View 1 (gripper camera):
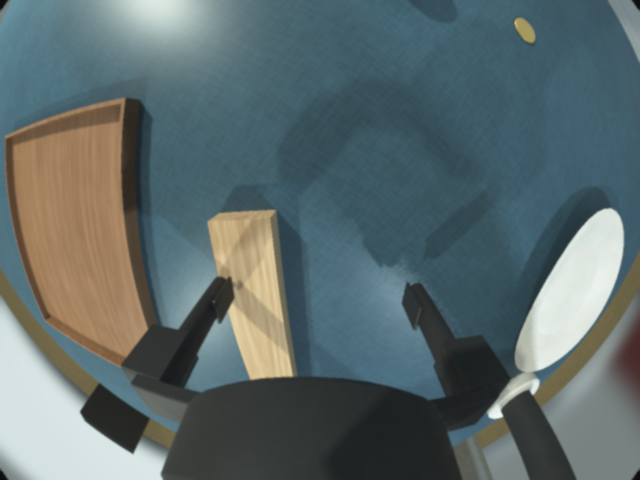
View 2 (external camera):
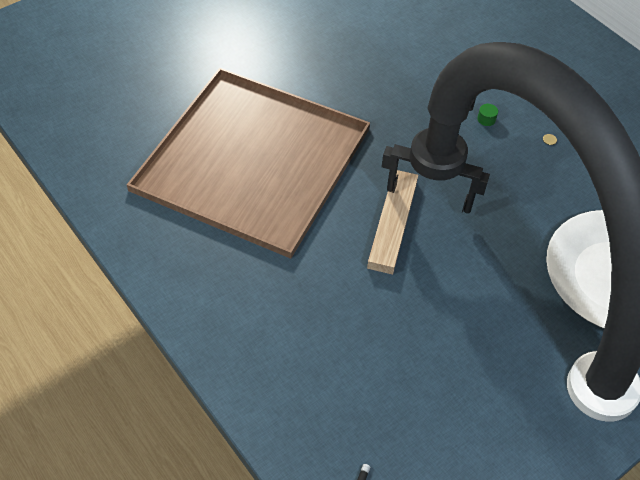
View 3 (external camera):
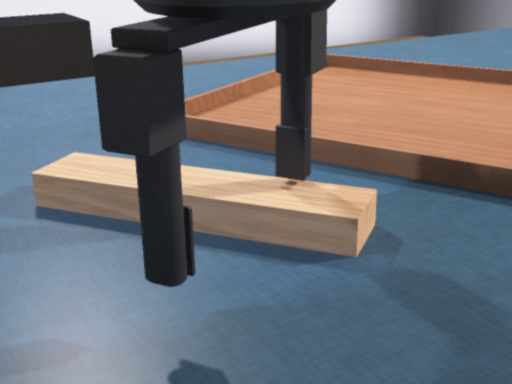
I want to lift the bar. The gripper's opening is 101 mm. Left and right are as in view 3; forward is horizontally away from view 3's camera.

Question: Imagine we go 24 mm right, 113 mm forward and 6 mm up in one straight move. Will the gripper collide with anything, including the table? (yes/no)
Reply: no
